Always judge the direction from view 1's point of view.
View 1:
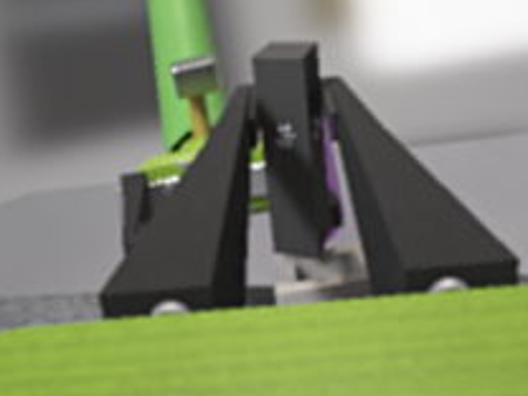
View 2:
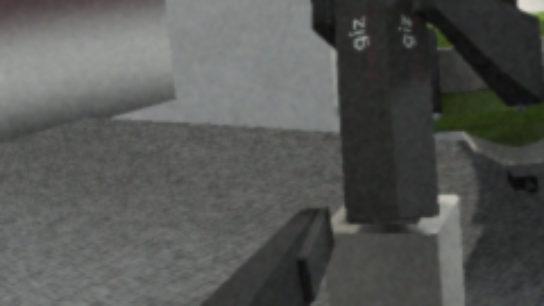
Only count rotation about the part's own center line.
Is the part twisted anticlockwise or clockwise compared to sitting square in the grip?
clockwise
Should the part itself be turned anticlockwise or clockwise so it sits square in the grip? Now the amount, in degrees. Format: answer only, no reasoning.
20 degrees anticlockwise
